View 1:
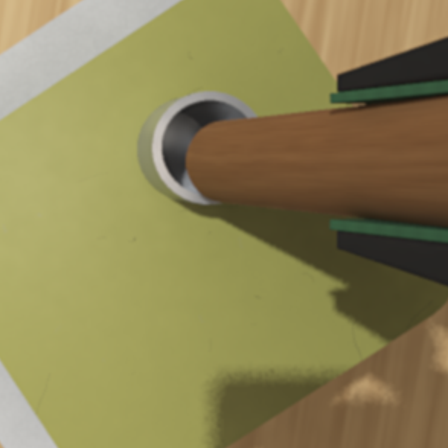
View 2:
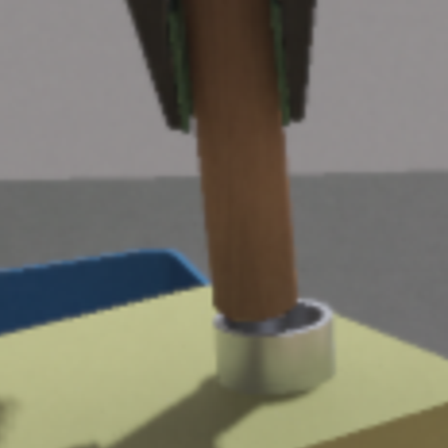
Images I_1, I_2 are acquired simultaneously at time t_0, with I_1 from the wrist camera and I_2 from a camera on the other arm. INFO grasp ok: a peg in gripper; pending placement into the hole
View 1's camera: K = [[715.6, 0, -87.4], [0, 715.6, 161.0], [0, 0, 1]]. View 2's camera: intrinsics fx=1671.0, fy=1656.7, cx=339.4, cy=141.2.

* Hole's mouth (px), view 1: (209, 147)
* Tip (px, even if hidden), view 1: (223, 161)
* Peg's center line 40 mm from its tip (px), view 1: (399, 161)
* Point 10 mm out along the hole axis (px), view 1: (233, 145)
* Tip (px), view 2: (256, 305)
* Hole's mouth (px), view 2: (273, 317)
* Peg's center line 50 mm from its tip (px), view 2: (229, 12)
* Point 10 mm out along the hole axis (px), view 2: (268, 259)
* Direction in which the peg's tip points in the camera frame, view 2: [0.07, 0.94, 0.32]
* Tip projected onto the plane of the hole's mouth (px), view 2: (257, 320)
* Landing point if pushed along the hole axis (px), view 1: (217, 162)
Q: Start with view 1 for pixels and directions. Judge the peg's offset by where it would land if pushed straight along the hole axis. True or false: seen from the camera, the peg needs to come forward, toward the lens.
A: True
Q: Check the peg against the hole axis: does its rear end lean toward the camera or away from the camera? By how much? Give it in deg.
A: Away, 7 degrees
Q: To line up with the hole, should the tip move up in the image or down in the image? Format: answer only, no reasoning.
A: Up
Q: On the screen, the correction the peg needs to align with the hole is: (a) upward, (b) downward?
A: (a) upward
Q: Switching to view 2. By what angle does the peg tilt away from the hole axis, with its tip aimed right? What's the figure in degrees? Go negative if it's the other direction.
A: 1
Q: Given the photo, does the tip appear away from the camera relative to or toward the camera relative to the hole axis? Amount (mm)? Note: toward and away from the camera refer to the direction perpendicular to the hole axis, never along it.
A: Toward, 1.2 mm
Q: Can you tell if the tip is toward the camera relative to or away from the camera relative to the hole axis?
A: Toward
